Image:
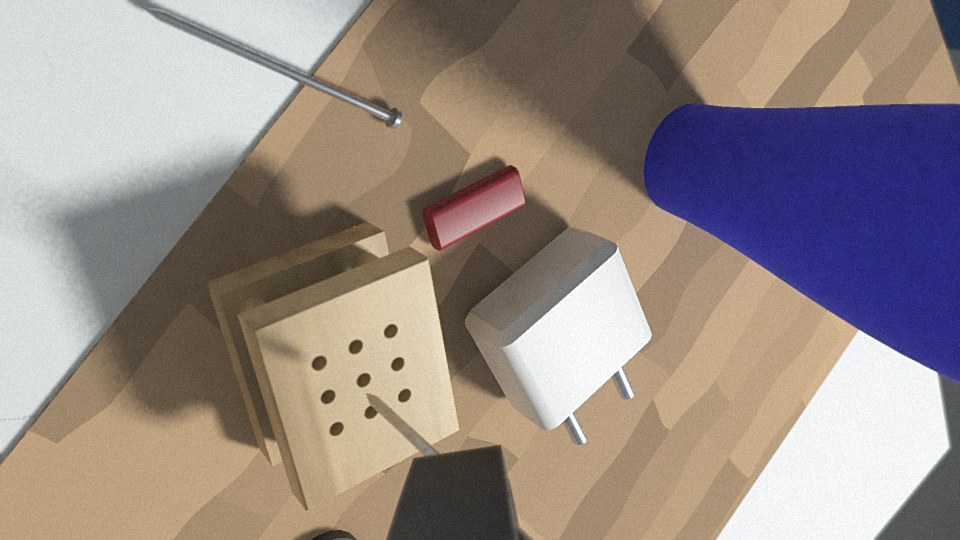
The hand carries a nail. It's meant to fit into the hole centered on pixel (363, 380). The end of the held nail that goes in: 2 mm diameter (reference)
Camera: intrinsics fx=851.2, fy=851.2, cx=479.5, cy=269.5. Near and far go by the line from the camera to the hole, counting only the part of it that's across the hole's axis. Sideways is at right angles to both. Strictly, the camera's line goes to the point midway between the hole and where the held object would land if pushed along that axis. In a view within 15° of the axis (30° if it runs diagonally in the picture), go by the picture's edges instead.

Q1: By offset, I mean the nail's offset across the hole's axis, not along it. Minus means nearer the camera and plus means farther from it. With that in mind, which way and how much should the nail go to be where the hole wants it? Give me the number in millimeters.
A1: +3.6 mm
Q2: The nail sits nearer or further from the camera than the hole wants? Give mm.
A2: Nearer, 3.6 mm.
